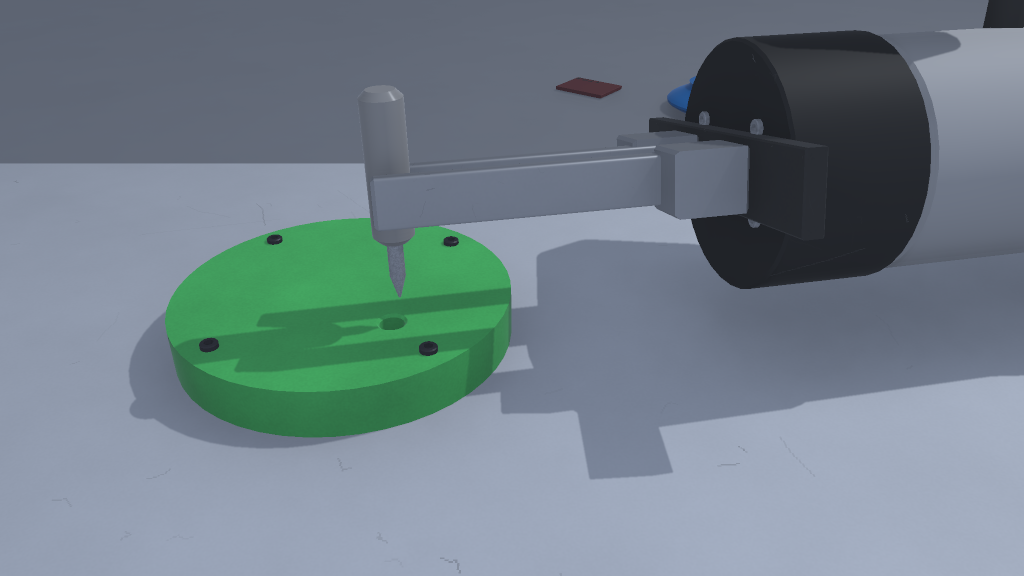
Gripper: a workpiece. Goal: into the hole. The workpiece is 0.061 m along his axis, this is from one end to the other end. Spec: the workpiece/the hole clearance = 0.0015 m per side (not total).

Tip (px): (399, 296)
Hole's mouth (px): (391, 321)
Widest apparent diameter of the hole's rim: 26 px
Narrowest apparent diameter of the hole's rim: 13 px
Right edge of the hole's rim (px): (404, 320)
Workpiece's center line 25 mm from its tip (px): (392, 217)
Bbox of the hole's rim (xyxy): [379, 315, 404, 328]
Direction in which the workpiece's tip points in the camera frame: [0.03, 0.89, 0.46]
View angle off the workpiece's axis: 62°
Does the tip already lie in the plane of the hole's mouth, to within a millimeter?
No
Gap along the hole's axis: 9.2 mm
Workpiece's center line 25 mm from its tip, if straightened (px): (393, 219)
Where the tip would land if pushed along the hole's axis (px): (402, 323)
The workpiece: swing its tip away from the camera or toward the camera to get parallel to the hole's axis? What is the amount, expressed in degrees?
3° away
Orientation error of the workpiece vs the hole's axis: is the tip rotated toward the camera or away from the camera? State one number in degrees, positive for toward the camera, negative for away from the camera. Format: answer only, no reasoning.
3
